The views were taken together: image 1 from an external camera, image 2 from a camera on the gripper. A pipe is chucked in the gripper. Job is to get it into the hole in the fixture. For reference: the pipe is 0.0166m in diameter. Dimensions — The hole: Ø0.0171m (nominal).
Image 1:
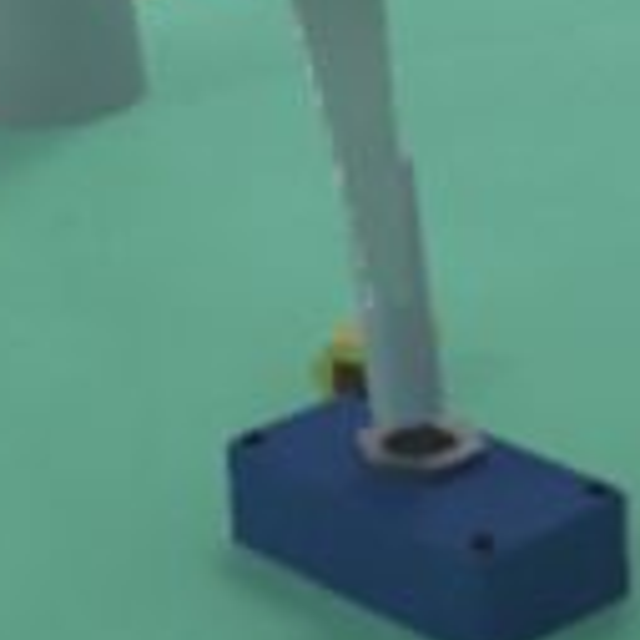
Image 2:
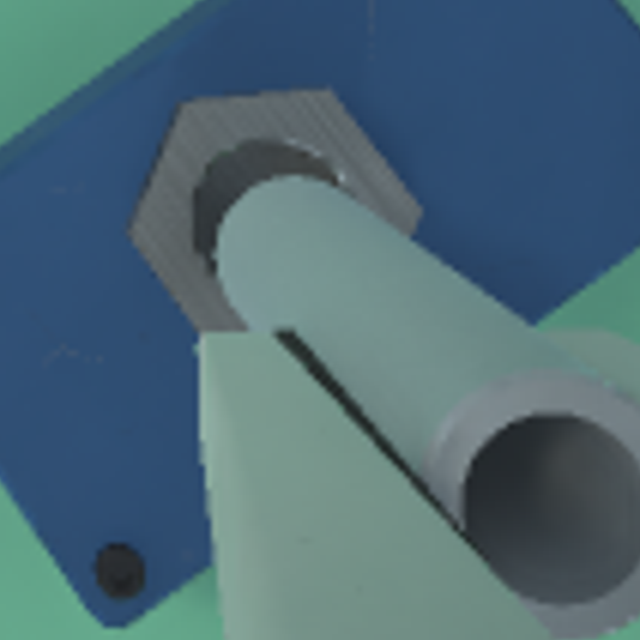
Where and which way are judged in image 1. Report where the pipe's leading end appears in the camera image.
(408, 409)
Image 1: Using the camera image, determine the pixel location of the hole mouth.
(420, 440)
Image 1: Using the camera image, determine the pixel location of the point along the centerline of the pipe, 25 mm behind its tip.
(394, 310)
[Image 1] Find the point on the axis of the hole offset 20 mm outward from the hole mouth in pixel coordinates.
(416, 359)
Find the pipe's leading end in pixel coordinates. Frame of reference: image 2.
(297, 258)
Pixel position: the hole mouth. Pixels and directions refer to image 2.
(274, 223)
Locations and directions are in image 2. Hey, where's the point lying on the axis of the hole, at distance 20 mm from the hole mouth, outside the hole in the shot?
(319, 252)
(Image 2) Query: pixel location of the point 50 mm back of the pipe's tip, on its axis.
(489, 443)
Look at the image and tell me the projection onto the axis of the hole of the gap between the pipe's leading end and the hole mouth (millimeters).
8.0 mm
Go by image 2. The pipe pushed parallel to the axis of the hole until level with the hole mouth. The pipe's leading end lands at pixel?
(280, 246)
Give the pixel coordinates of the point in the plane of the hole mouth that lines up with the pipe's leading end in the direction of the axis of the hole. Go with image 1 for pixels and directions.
(410, 441)
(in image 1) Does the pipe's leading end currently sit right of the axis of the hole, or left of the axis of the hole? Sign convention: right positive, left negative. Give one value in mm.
-2.3
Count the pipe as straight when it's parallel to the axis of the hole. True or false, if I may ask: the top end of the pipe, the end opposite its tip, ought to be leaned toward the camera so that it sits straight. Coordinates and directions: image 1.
False
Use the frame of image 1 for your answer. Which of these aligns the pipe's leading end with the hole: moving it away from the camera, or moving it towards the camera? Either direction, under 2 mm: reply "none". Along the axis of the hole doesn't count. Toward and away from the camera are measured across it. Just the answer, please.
none
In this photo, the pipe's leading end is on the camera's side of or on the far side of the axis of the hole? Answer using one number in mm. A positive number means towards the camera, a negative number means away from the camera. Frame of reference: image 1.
0.8
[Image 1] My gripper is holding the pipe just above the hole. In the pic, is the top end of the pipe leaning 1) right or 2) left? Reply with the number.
2
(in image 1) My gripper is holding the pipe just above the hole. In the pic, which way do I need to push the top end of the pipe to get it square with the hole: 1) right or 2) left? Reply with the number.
1
